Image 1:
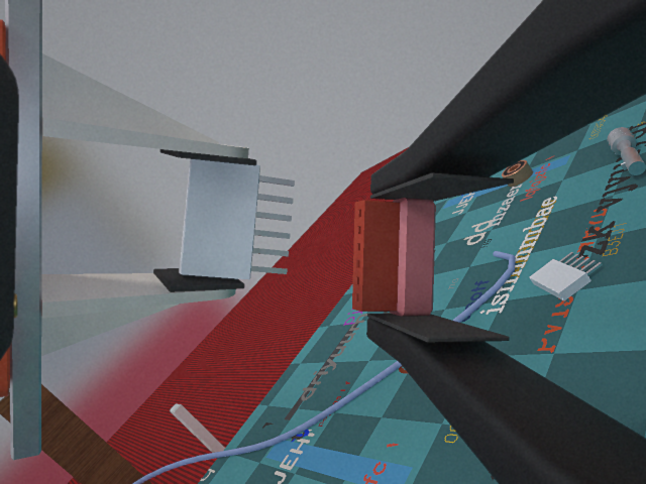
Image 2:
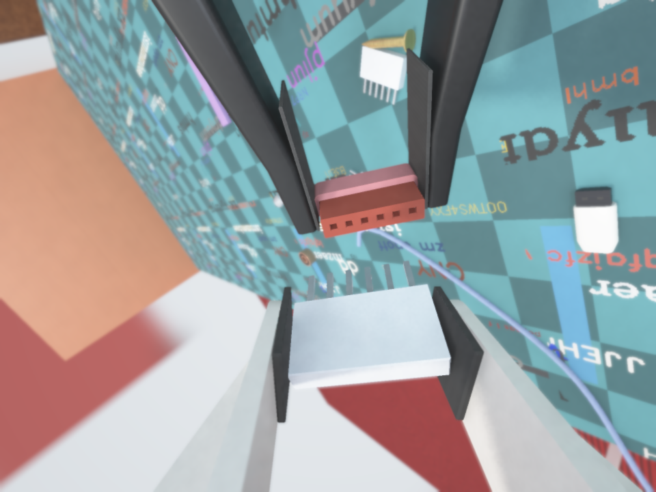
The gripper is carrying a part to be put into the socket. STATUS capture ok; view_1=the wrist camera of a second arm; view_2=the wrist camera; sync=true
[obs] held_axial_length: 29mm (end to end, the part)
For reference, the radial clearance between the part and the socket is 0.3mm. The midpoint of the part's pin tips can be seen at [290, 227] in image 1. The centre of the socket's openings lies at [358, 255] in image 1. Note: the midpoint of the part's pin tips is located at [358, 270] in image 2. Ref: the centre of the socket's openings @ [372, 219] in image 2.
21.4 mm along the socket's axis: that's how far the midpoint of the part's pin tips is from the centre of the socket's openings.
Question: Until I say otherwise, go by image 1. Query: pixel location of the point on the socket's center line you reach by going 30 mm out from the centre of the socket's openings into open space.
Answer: [259, 253]

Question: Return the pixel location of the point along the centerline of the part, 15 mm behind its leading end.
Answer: [237, 221]

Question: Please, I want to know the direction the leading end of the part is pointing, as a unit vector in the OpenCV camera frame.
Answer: [0.94, 0.09, 0.32]

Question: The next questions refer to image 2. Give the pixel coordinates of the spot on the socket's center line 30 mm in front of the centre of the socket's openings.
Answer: [393, 288]

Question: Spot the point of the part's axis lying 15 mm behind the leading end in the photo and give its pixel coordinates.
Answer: [362, 316]

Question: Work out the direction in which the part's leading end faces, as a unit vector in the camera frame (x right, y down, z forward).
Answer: [0.01, -0.64, 0.77]

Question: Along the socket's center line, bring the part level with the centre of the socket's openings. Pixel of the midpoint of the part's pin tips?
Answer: [349, 224]

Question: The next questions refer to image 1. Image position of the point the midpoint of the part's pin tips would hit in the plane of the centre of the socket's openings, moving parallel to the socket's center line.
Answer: [358, 230]

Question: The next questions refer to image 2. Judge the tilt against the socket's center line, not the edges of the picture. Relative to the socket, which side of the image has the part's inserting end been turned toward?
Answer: Right

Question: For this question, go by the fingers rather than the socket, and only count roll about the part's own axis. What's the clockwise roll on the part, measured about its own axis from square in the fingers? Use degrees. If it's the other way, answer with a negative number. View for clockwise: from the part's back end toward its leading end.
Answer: -14

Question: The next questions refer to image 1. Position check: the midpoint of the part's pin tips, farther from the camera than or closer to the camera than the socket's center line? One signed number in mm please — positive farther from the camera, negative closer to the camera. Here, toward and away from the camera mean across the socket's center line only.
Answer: 0.3
